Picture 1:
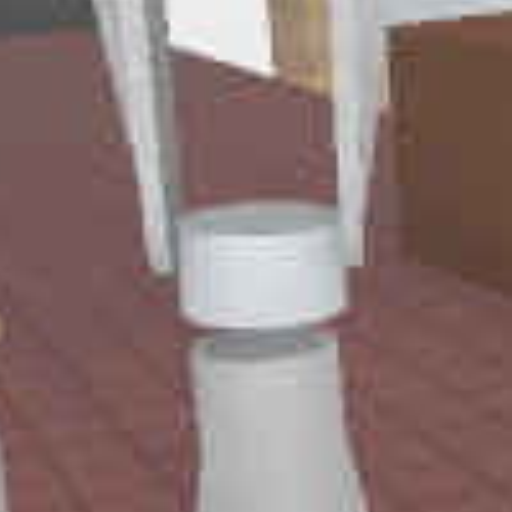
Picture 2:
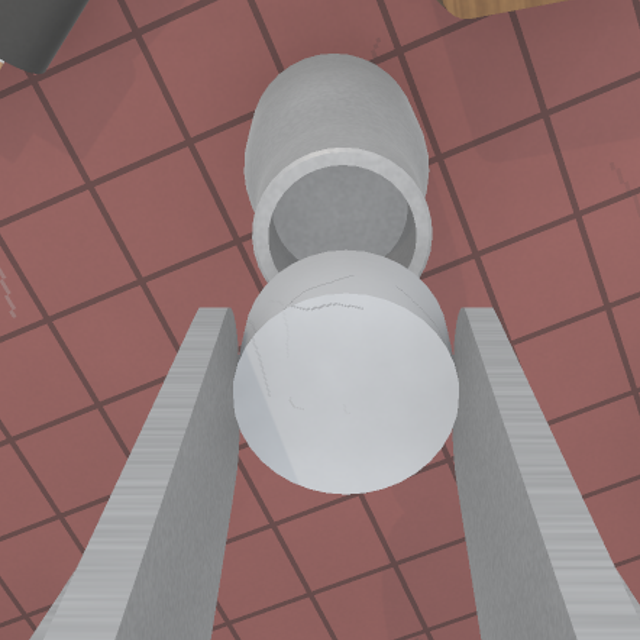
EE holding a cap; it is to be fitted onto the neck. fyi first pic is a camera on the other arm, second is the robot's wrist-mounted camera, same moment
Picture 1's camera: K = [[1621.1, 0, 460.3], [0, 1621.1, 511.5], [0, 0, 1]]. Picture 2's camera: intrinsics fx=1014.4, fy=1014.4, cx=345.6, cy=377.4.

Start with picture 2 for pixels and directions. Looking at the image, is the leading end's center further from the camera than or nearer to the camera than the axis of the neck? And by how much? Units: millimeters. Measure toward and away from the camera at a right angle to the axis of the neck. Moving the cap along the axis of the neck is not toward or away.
Further, 14 mm
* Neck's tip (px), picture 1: (263, 341)
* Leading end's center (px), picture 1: (265, 308)
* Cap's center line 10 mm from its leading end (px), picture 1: (261, 247)
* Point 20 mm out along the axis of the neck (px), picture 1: (250, 213)
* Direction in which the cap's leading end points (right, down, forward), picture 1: [0.02, 0.93, 0.38]
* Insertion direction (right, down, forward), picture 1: [0.05, 0.92, 0.39]
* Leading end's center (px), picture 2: (346, 346)
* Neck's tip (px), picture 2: (342, 238)
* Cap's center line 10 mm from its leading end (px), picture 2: (346, 381)
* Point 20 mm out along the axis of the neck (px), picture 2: (347, 296)
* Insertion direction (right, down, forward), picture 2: [-0.03, -0.44, 0.90]
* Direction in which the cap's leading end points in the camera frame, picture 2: [0.00, -0.45, 0.89]
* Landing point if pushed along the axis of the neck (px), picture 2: (345, 341)
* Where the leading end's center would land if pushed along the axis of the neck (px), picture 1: (266, 316)
